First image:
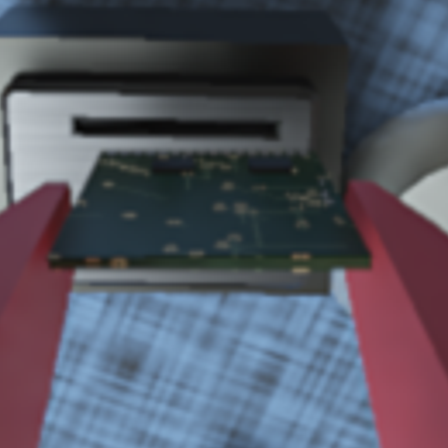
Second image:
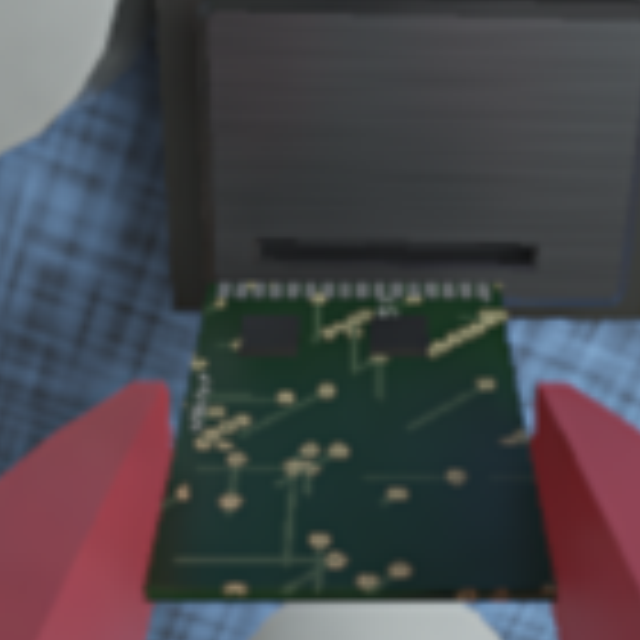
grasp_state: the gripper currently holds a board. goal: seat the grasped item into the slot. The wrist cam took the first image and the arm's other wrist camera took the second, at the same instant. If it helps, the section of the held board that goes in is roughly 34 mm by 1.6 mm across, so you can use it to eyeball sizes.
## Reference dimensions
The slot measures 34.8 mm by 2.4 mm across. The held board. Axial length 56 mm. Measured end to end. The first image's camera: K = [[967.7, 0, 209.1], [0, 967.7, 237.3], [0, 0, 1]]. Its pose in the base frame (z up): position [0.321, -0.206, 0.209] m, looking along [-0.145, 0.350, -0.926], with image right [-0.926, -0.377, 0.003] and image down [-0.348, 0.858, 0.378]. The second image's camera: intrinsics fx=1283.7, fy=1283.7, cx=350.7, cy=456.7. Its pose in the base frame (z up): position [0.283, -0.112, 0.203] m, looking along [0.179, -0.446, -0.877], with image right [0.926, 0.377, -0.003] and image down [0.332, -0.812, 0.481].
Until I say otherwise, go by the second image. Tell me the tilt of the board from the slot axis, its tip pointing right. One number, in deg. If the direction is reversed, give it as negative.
1
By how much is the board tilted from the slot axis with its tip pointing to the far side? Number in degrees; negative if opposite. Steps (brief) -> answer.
Tip at [353, 288]
50 mm back along its center line: [350, 554]
If it were straight, that would be at [353, 507]
The difference has a component of 49.1 px to the far side
At about 10.05 px/mm, that's 49.1 / 10.05 = 4.9 mm
Its tail end leans asin(4.9 / 50) = 6° that way, so its tip points to the near side
Final answer: -6
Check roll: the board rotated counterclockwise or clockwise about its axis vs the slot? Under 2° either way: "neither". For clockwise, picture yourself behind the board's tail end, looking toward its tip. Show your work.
Across its tip, its midline runs from [209, 287] to [498, 288]
Matched to the slot, that would run from [209, 285] to [498, 291]
So it's rolled about 1° counterclockwise
Final answer: neither
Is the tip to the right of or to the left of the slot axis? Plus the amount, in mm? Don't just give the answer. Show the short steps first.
Tip at [353, 288], slot at [396, 254]
Gap along the axis ≈ 13.3 mm
Pushed straight in, it lands at [354, 249]
Its miss has a component of 41.8 px left
Scale that way ≈ 7.88 px/mm
Offset = 41.8 / 7.88 = 5.3 mm
Final answer: left, 5.3 mm
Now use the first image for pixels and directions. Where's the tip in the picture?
[207, 155]
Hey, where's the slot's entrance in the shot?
[176, 128]
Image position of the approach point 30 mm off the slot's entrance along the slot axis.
[170, 185]
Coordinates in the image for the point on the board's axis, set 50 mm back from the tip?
[209, 247]
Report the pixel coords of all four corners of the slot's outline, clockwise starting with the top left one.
[74, 119], [277, 123], [277, 137], [75, 133]
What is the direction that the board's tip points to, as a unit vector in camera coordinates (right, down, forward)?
[-0.01, -0.29, 0.96]
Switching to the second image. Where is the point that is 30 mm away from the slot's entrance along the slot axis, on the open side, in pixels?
[403, 351]
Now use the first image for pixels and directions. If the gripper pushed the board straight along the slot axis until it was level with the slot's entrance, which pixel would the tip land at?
[207, 131]
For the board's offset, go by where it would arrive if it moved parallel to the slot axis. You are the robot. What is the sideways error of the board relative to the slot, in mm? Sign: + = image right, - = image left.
+5.4 mm
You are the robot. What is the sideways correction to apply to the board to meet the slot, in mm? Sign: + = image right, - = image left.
-5.4 mm
